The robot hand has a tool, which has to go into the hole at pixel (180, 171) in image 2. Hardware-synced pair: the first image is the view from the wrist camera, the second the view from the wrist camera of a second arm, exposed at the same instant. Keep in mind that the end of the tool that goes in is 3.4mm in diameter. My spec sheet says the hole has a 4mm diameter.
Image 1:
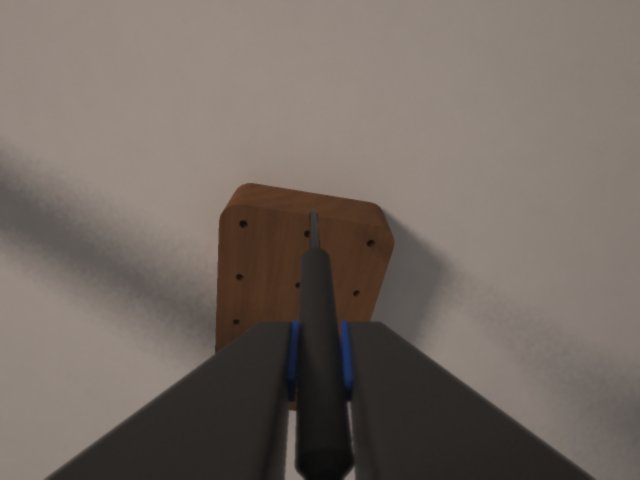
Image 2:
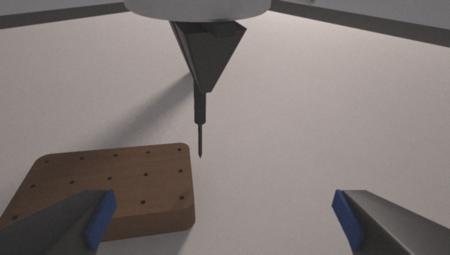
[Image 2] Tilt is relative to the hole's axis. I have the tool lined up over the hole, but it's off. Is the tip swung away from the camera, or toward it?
Away from the camera.
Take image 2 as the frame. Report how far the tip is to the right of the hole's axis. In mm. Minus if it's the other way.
18
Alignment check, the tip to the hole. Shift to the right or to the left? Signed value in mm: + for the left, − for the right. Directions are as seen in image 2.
18
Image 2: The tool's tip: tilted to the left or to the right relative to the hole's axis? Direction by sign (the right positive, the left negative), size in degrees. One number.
-1
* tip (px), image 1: (313, 209)
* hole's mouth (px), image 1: (308, 234)
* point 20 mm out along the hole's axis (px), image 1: (306, 257)
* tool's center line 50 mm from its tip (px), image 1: (316, 281)
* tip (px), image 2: (200, 158)
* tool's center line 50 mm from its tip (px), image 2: (200, 109)
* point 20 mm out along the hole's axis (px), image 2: (178, 153)
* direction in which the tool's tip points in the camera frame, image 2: [-0.05, 0.80, 0.60]
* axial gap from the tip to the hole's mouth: 13 mm
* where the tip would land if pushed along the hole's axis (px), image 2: (200, 168)
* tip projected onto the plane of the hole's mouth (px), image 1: (313, 198)
